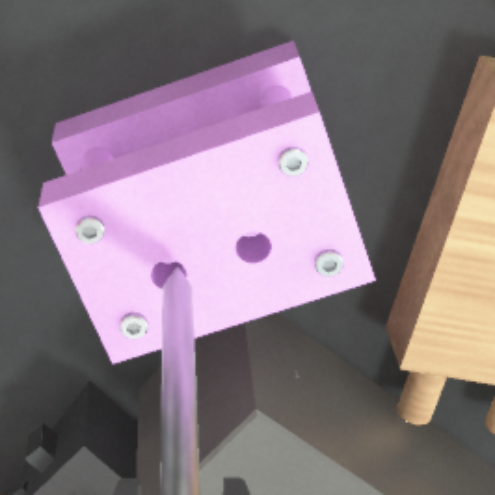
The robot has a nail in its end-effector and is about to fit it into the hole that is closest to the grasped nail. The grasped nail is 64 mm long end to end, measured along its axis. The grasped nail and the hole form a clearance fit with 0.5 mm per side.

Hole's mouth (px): (168, 275)
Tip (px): (177, 268)
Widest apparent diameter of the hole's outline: 36 px
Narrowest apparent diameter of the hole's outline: 31 px
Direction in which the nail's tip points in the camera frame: [-0.02, -0.40, 0.92]
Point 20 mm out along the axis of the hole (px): (170, 357)
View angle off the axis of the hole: 31 deg
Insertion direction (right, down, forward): [-0.03, -0.43, 0.90]
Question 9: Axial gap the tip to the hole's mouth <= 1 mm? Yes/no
Yes
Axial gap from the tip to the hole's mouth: 0.2 mm
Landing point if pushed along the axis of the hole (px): (177, 268)
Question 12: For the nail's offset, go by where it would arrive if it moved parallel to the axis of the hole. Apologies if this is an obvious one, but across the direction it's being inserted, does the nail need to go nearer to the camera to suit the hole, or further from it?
further
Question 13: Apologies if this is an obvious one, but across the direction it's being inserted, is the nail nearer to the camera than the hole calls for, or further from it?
nearer
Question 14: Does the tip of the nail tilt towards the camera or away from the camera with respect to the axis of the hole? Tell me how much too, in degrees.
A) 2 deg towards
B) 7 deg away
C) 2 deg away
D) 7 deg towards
C
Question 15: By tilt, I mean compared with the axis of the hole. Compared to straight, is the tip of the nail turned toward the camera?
No
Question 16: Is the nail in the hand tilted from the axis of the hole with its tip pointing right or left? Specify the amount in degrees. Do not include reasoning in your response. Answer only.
1 deg right
